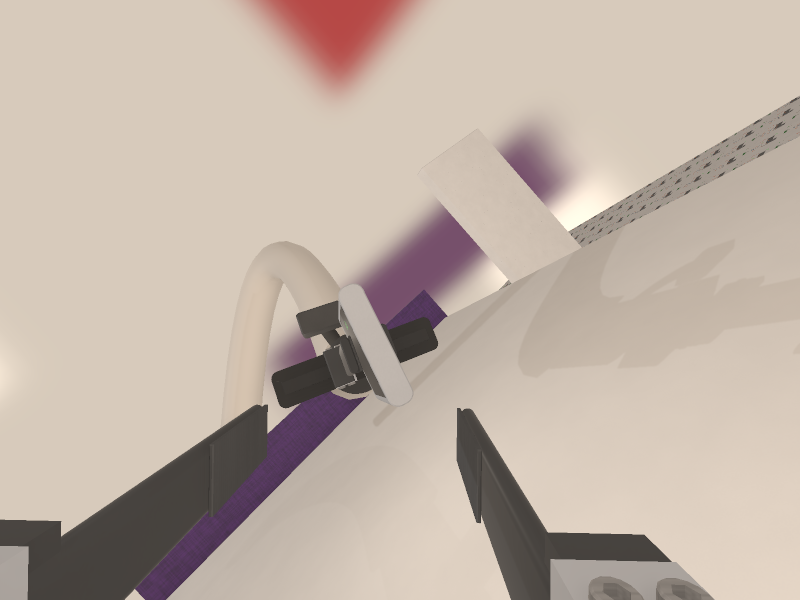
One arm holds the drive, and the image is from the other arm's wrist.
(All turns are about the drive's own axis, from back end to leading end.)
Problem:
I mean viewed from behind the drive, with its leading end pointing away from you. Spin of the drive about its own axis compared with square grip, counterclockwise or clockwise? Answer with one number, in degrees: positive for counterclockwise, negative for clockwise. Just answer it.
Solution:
-5
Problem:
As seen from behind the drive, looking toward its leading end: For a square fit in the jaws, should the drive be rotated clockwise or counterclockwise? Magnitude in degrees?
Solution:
Counterclockwise, 5°
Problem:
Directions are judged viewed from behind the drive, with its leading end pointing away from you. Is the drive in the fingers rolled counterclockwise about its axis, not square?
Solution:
No
